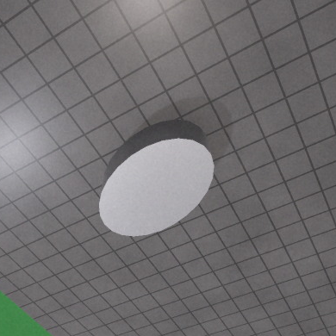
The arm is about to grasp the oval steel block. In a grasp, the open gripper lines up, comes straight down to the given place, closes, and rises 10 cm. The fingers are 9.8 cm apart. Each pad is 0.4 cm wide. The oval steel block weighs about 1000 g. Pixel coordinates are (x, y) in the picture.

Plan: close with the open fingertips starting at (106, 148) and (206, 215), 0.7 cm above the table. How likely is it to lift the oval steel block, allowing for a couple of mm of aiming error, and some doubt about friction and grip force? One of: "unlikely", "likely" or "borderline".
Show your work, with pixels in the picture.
Way in: clear.
The fingers overlap it by 2.0 cm from their tips.
Width at the pads: 6.4 cm
Once gripped, the pads press on it about 5° from head-on.
Weight: about 1000 g
Center of mass: (153, 180), 0.3 cm horizontally from the middle of where it's gripped
The pads can hold that.
Answer: likely
